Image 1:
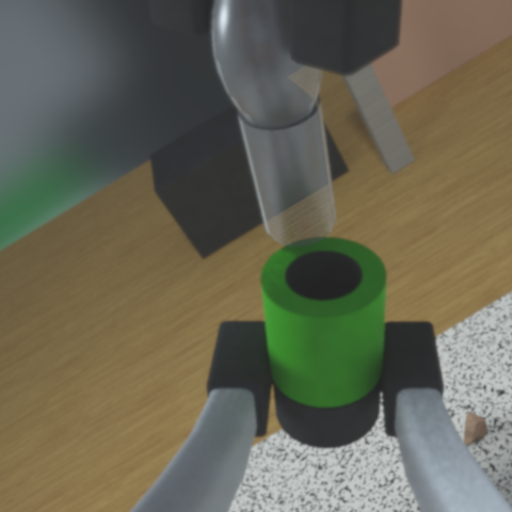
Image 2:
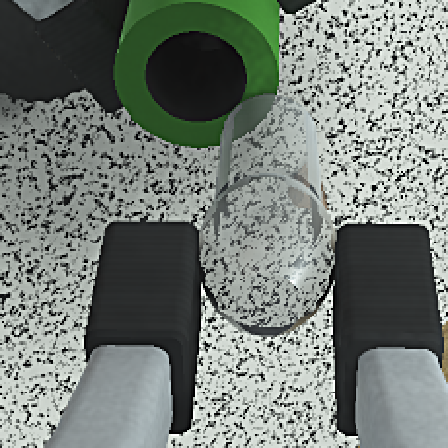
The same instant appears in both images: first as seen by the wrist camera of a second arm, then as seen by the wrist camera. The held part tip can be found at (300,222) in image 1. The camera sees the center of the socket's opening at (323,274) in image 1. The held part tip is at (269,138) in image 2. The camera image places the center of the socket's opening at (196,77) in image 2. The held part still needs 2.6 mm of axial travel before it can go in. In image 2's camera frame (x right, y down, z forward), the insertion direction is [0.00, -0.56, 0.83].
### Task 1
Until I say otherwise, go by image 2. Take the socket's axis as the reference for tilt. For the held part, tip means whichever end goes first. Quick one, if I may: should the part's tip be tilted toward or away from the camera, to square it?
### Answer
Toward

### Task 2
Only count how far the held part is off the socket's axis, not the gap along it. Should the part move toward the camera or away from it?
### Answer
toward

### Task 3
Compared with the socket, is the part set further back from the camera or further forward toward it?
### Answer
Further back

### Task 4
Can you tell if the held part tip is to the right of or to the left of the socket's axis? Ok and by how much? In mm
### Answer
10.1 mm right

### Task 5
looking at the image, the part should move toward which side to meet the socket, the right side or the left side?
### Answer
the left side

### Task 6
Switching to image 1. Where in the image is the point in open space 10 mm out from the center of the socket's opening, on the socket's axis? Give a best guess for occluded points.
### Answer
(322,225)

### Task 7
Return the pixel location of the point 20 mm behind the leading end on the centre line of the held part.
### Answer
(283,127)

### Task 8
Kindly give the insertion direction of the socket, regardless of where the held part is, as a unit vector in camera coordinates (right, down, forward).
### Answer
[0.01, 0.72, 0.69]

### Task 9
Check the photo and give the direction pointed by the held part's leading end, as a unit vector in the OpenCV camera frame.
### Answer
[0.09, 0.63, 0.77]

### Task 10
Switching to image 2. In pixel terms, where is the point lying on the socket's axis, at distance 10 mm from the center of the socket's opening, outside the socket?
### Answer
(191,116)

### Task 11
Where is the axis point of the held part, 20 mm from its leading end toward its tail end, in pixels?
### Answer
(268,202)

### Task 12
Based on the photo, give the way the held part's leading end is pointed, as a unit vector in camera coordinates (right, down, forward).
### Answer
[-0.01, -0.43, 0.90]

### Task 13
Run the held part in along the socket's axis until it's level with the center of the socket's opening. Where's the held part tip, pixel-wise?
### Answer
(269,128)

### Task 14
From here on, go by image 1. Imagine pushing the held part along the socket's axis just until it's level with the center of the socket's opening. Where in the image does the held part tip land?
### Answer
(301,234)
